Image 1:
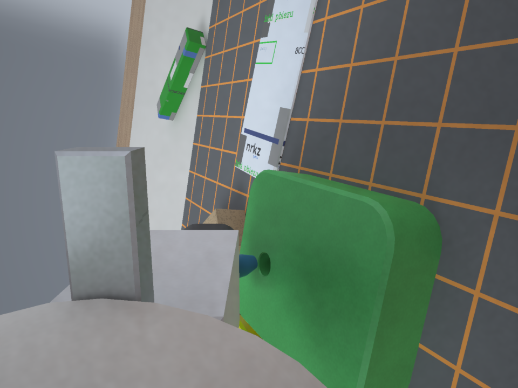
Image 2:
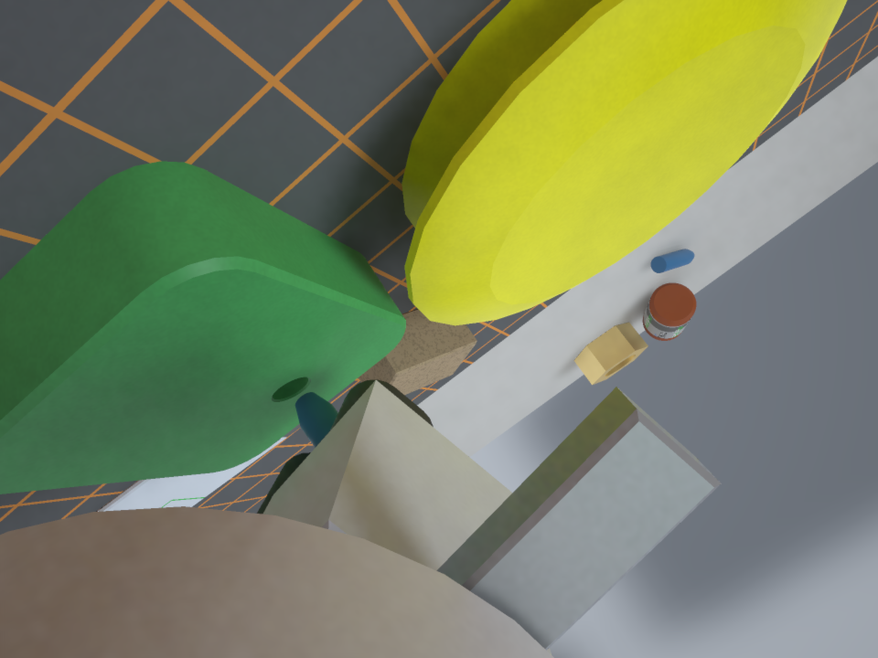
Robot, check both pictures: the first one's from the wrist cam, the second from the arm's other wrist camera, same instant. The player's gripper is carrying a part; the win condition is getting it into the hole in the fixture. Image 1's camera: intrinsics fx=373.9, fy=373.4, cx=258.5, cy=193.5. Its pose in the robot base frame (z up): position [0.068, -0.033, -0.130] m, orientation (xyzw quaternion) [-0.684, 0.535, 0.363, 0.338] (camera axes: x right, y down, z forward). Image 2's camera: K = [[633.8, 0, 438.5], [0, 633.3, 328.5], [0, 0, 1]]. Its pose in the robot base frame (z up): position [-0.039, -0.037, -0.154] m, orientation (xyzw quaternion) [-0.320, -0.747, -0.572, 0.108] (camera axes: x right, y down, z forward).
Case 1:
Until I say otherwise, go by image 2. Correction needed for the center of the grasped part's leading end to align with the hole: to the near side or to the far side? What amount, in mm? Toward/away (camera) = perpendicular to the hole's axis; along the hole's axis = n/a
near side, 2.7 mm
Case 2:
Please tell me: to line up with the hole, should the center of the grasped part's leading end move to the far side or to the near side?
near side
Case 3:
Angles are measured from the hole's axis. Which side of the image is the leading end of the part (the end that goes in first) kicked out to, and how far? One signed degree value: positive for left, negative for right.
5°
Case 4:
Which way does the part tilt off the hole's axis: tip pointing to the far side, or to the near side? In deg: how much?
far side, 12 degrees
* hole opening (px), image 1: (264, 264)
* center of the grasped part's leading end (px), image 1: (253, 262)
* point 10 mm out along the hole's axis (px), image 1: (241, 265)
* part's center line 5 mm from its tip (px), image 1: (242, 265)
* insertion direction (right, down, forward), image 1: [0.86, 0.07, 0.51]
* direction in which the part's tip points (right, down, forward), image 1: [0.80, -0.13, 0.59]
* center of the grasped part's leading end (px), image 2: (305, 400)
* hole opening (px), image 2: (291, 389)
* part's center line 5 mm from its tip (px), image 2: (316, 416)
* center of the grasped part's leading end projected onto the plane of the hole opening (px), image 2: (299, 390)
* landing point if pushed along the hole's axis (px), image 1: (259, 261)
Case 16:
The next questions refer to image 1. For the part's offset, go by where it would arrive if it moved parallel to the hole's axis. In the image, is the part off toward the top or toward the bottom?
Top
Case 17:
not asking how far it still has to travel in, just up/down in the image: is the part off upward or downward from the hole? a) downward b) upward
b
